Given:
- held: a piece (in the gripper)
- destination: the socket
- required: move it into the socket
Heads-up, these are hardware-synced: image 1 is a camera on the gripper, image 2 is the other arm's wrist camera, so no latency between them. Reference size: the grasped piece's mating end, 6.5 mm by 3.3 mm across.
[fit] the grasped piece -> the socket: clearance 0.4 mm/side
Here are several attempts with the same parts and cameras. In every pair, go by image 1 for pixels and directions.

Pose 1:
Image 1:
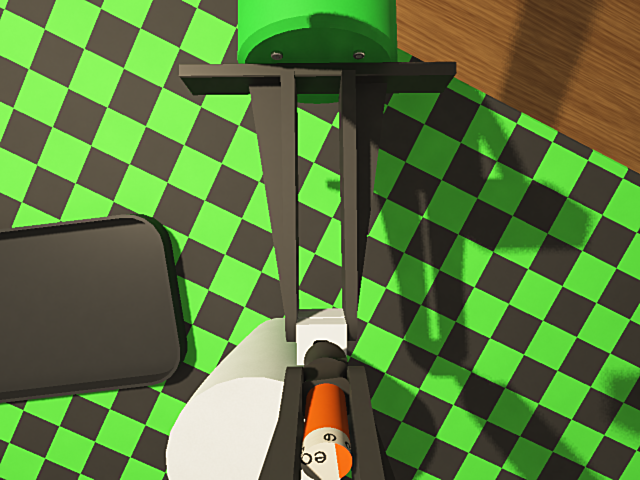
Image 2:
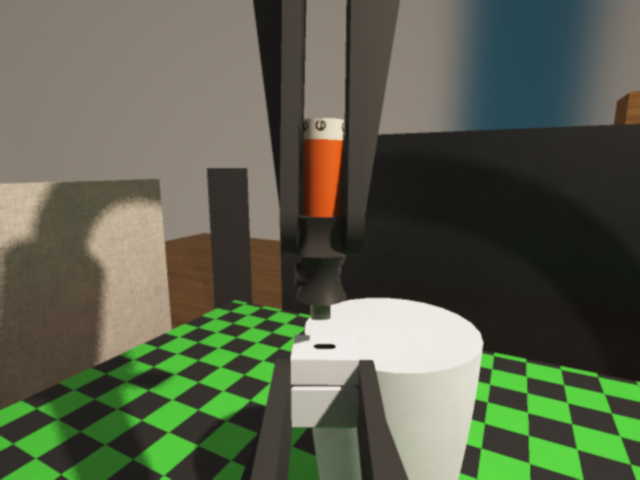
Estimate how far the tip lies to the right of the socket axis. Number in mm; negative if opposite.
1.3
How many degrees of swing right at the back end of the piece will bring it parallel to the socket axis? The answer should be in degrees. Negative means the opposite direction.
1
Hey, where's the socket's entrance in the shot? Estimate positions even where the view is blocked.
(321, 344)
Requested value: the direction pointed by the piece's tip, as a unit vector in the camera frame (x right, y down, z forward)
[0.01, -0.11, 0.99]
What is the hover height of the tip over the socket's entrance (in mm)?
9.5 mm

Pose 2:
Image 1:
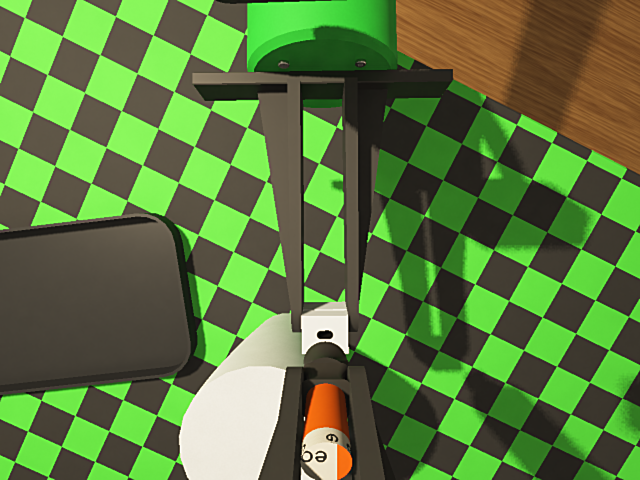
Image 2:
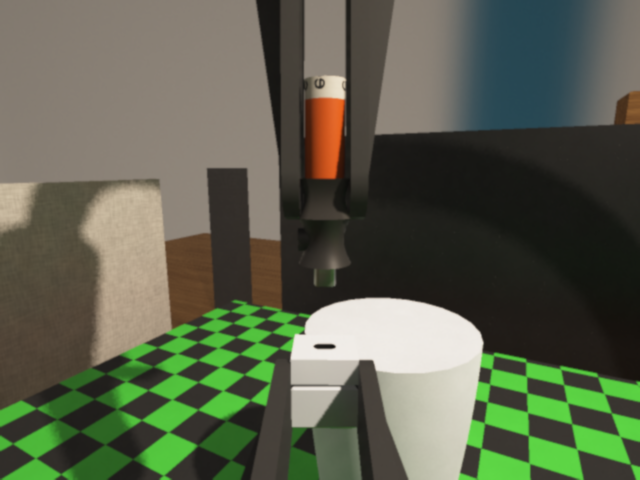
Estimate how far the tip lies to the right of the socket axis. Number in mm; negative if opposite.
0.0
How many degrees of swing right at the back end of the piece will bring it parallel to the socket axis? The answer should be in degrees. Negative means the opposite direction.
0
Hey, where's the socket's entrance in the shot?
(325, 334)
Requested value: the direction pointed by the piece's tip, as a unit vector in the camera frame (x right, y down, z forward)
[0.01, -0.11, 0.99]
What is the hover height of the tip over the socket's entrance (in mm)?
20.3 mm

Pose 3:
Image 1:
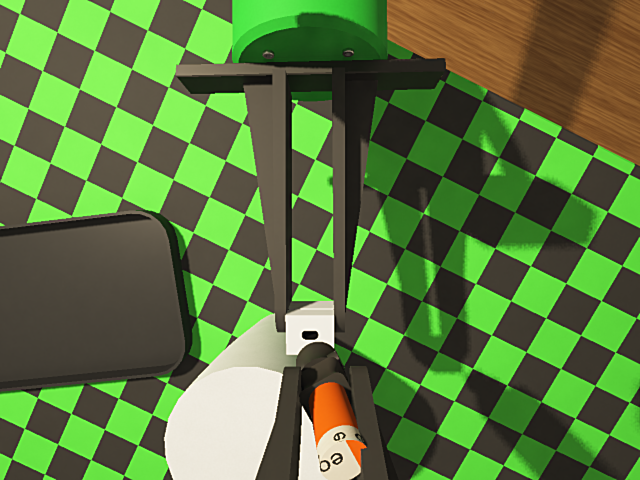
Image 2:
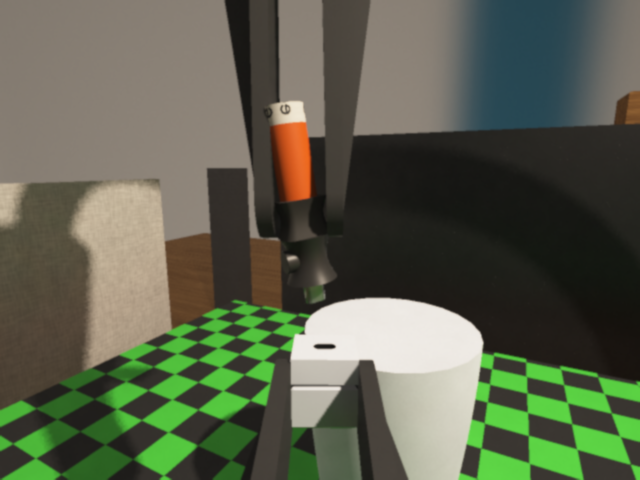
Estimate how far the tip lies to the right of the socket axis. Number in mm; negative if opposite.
3.1
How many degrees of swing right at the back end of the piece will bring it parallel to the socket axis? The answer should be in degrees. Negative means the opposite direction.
-9
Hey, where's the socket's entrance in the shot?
(310, 335)
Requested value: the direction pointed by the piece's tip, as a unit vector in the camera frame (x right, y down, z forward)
[-0.12, -0.10, 0.99]
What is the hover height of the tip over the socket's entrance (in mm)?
14.5 mm

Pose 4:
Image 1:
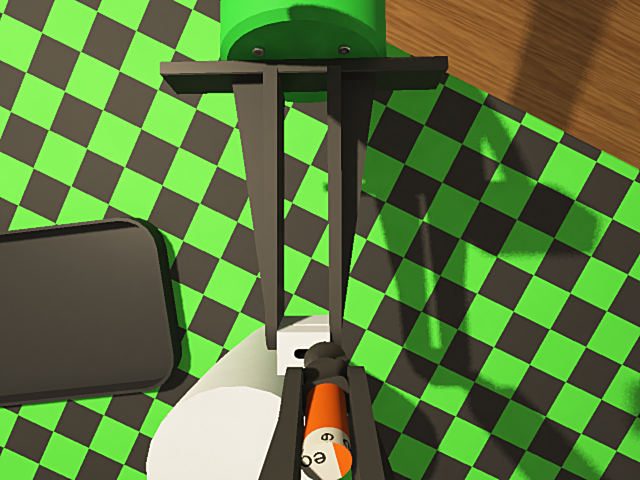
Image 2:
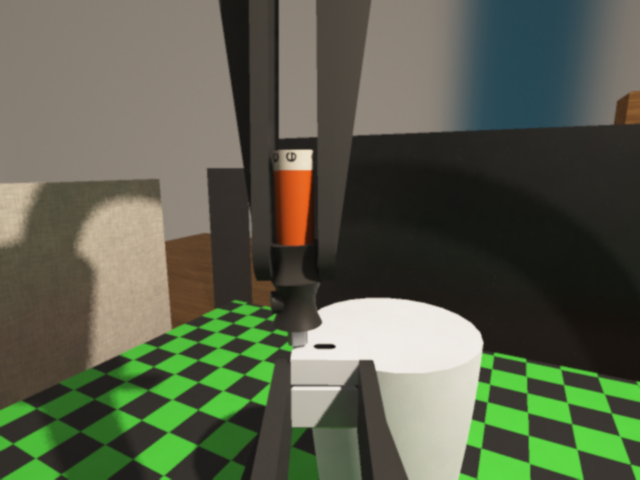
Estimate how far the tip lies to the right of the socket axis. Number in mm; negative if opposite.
8.3
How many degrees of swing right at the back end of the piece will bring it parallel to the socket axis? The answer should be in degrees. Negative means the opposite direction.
-1
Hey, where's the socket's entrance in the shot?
(303, 353)
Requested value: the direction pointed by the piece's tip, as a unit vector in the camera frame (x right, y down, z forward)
[0.01, -0.11, 0.99]
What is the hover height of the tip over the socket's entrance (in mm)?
1.1 mm
